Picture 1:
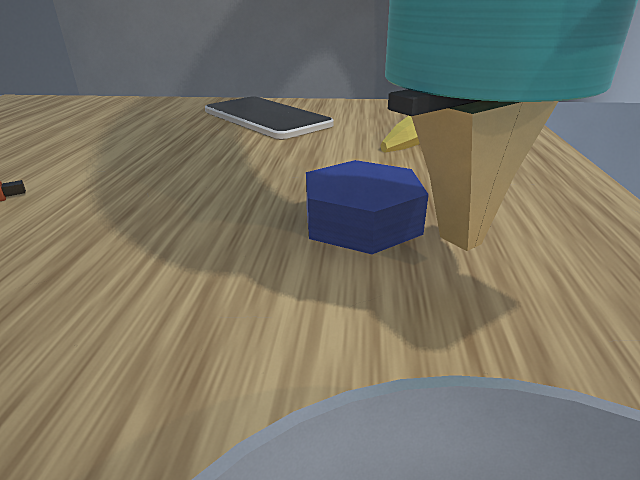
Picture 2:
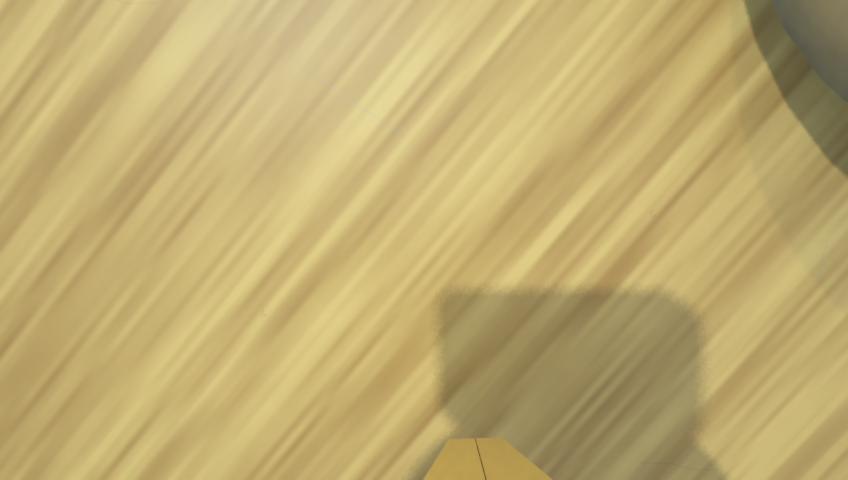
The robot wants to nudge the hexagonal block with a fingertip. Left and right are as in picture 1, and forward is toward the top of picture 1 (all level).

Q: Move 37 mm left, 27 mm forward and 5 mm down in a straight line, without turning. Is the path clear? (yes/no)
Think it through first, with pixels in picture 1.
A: Path of the gripper's tip: (460, 242) to (374, 225)
Height above the table: 18 mm to 14 mm
After 31 mm, a finger hits the hexagonal block at (400, 202).
Answer: no
